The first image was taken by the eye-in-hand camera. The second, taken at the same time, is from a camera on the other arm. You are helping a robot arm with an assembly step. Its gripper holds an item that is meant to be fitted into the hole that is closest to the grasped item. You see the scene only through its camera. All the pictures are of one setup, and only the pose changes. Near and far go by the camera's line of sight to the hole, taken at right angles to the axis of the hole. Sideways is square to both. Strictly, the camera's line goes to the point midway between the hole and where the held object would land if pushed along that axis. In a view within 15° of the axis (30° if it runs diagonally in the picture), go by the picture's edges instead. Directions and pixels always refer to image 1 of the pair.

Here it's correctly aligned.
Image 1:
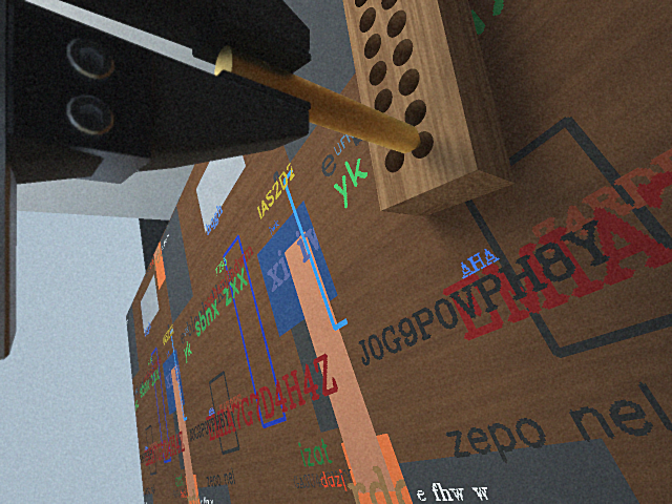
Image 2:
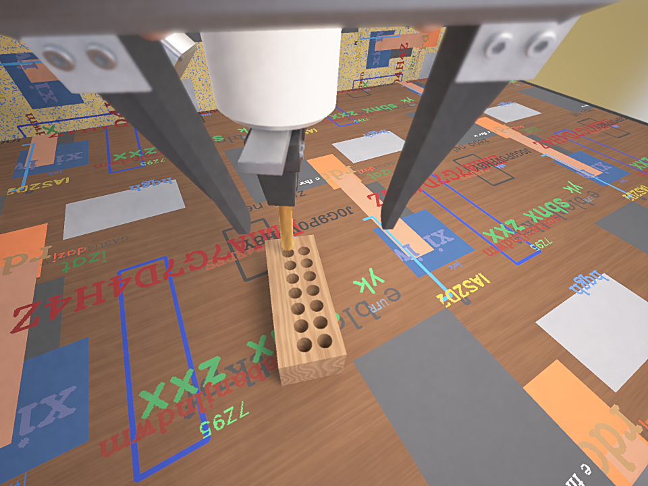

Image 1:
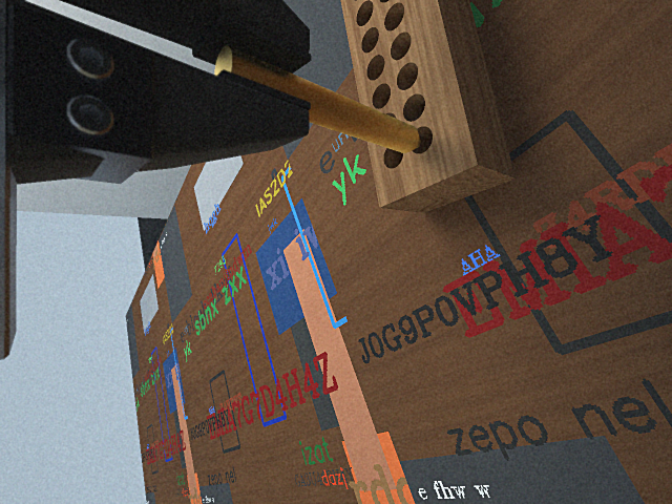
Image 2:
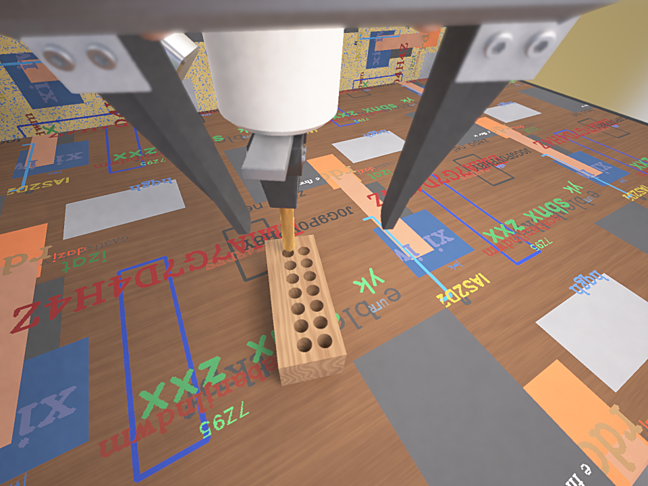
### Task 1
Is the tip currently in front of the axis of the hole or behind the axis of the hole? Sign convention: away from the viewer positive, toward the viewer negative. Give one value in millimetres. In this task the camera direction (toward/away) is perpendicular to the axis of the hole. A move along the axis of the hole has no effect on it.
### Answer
0.3

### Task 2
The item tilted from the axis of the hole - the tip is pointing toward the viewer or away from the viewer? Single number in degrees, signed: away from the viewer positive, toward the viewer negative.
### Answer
-0.4
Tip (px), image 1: (416, 143)
